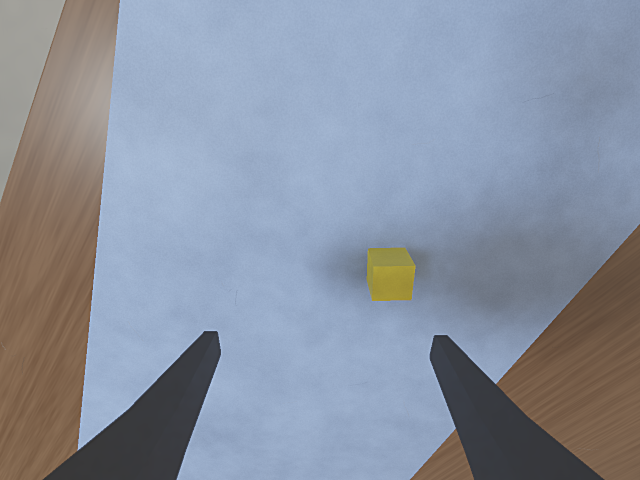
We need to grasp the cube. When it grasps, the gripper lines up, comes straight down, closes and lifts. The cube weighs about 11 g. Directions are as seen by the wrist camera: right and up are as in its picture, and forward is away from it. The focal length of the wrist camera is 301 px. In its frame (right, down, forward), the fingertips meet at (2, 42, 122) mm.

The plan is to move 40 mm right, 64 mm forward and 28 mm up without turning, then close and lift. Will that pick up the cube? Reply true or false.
true

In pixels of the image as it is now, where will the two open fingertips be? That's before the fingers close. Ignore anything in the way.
(318, 262) and (457, 264)

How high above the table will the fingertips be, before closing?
4 mm

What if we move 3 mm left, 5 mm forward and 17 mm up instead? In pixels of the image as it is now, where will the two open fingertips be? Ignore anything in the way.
(217, 296) and (420, 300)

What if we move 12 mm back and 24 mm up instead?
(208, 287) and (444, 291)
